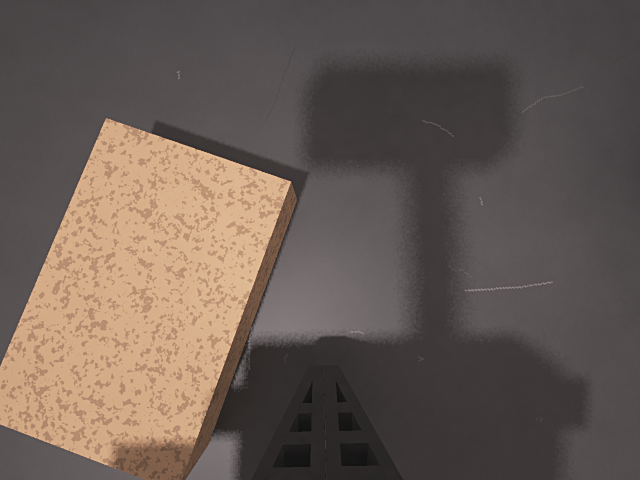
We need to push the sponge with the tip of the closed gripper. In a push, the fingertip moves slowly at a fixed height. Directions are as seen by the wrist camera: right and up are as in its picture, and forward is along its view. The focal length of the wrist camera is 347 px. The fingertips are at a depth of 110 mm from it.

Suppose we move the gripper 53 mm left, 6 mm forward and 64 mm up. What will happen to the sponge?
It slides, and turns counterclockwise by about 35° (seen from above).

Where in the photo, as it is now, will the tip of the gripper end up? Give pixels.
(166, 185)
